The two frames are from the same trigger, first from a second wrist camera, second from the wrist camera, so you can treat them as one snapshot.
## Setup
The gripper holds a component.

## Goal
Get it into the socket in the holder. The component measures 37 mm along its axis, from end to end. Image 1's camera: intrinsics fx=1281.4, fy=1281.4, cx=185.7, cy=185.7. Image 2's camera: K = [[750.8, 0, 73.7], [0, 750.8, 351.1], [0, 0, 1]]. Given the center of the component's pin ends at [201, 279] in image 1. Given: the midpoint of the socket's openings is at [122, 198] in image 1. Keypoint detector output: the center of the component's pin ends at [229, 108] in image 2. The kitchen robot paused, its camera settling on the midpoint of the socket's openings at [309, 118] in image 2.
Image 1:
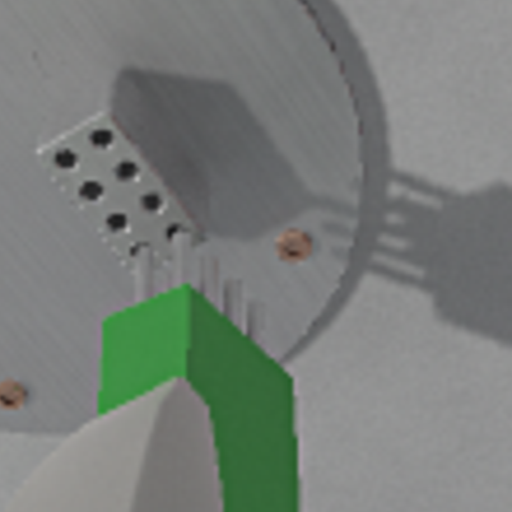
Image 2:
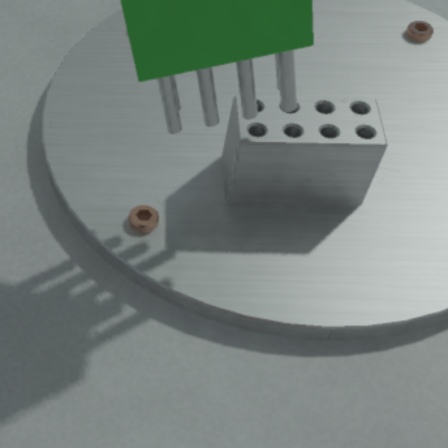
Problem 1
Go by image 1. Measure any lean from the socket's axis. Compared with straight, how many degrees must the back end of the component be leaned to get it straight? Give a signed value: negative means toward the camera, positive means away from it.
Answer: -16°

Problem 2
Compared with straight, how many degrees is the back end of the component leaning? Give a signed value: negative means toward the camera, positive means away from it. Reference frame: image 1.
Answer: +16°

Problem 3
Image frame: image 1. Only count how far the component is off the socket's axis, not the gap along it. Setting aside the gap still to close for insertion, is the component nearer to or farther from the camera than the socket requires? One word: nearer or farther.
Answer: farther

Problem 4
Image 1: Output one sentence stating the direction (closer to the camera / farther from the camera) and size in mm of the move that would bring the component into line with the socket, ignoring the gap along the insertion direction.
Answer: Move it 7.3 mm closer to the camera.

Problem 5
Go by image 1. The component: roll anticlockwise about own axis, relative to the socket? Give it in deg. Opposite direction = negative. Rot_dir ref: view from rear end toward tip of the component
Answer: 0

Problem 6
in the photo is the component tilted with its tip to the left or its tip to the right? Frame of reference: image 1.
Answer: left

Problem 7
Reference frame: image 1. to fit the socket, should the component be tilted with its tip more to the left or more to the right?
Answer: right
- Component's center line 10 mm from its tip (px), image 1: [201, 349]
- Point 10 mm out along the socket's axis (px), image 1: [114, 245]
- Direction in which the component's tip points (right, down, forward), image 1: [0.01, -0.74, 0.68]
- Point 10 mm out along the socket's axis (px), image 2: [327, 58]
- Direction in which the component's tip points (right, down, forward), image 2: [0.26, 0.63, 0.73]
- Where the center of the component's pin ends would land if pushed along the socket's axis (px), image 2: [225, 131]
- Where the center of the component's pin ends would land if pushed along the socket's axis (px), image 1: [202, 259]

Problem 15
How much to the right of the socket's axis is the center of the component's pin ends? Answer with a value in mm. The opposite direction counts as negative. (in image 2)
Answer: -11.0

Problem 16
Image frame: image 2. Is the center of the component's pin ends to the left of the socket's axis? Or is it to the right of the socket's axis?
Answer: Left

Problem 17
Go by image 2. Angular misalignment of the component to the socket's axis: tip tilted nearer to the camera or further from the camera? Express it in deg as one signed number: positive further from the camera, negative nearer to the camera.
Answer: -4

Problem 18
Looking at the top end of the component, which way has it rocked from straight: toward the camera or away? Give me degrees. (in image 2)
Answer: Away from the camera, 4°
